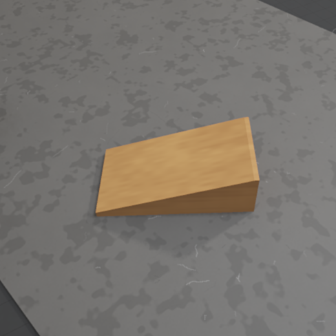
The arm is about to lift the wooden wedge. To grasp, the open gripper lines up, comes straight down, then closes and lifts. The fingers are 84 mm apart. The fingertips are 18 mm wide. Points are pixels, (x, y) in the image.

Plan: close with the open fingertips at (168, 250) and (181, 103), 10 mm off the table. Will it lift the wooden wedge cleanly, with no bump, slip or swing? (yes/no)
yes
